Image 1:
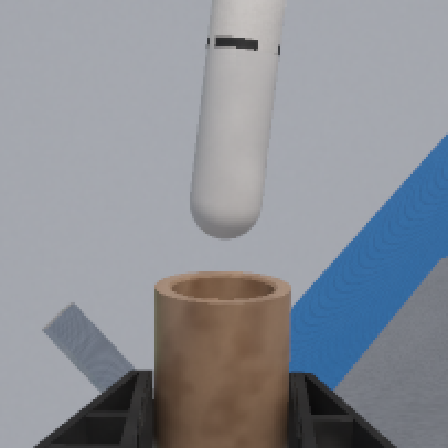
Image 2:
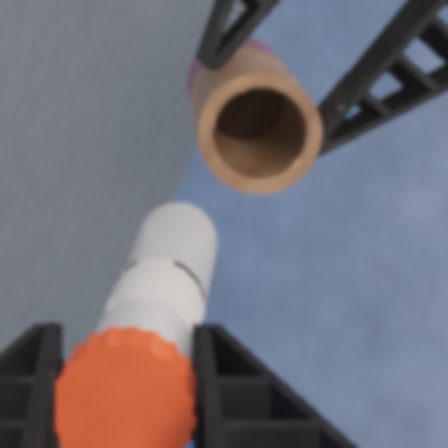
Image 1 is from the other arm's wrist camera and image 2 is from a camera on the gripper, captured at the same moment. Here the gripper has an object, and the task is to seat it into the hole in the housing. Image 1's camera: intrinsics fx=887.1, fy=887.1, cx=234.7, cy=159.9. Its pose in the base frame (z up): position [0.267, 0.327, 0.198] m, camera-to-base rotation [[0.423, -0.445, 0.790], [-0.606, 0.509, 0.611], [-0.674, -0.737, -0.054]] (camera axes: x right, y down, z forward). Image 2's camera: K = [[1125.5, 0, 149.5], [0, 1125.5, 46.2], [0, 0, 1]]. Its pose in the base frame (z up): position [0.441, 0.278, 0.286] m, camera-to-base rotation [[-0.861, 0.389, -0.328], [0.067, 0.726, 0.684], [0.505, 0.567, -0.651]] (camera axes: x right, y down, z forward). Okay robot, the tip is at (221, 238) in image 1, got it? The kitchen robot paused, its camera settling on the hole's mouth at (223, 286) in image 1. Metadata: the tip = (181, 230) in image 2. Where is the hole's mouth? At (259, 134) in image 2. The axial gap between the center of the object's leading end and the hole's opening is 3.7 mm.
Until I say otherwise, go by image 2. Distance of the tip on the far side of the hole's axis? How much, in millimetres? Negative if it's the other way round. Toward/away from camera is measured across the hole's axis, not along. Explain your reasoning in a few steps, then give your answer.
Image 2: tip at (181, 230), hole at (259, 134)
Image 1: tip at (221, 238), hole at (223, 286)
Let g be the gap along the axis, d the offset away from image 2's camera, and s the offset to the right in image 2
s ≈ -17.3 mm
In image 2 it looks 9.3 mm out along the axis: 0.24 g + 0.95 d + 0.18 s = 9.3
In image 1 it looks 8.5 mm out along the axis: 0.97 g + 0.13 d - 0.19 s = 8.5
Solving: g = 3.7 mm, d = 12.1 mm
=> 12.1
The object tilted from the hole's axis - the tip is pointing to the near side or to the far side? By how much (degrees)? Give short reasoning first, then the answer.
Tip at (181, 230)
50 mm back along its center line: (143, 348)
If it were straight, that would be at (195, 349)
The difference has a component of 12.9 px to the near side
At about 7.47 px/mm, that's 12.9 / 7.47 = 1.7 mm
Its tail end leans asin(1.7 / 50) = 2° that way, so its tip points to the far side
=> 2° to the far side
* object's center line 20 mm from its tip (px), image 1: (234, 128)
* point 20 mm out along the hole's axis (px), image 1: (224, 159)
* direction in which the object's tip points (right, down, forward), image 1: [-0.11, 0.99, 0.01]
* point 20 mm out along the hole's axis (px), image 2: (273, 162)
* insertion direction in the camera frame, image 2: [-0.01, -0.14, 0.99]
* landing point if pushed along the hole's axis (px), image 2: (180, 224)
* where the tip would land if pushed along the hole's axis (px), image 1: (221, 258)
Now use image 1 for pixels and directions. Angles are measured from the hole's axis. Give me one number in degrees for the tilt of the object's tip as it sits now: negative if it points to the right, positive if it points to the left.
+6°
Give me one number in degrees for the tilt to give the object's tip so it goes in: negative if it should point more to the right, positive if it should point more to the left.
-6°
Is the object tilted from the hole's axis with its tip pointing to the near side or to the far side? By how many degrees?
5° to the near side
